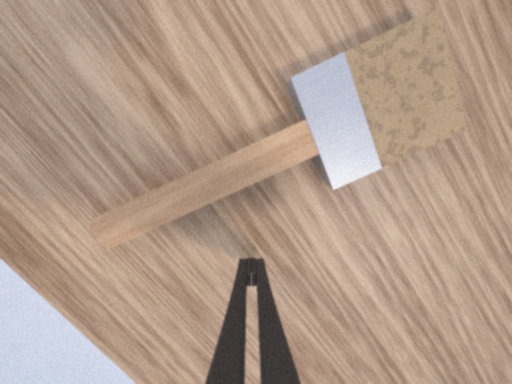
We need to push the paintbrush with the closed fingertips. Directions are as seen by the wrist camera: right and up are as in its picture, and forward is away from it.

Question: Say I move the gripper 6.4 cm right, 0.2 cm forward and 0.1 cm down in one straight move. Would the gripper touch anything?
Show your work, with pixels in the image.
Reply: Path of the gripper's tip: (251, 263) to (360, 264)
Height above the table: 0.6 cm to 0.6 cm
Nothing is in the way.
Answer: No.

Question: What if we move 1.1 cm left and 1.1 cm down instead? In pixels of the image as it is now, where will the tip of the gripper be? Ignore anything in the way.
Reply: (233, 282)

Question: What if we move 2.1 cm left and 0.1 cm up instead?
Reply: (215, 261)

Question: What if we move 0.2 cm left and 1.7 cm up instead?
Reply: (248, 234)
